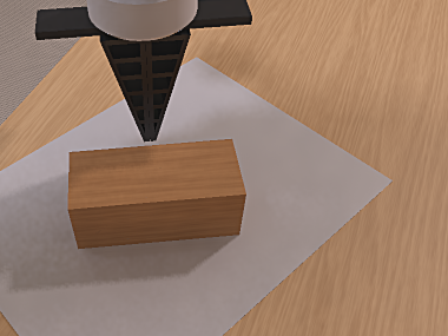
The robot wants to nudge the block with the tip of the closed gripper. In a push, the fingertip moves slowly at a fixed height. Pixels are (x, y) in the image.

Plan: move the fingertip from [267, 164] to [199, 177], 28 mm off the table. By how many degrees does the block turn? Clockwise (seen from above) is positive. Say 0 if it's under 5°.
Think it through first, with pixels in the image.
In the image, it goes mostly left.
The center of mass is at [155, 193]. Projected to the push's height, it's at [154, 187].
The push's line passes through the center of mass.
Pushing left, through the center of mass, slides it with almost no turn.
Answer: 0
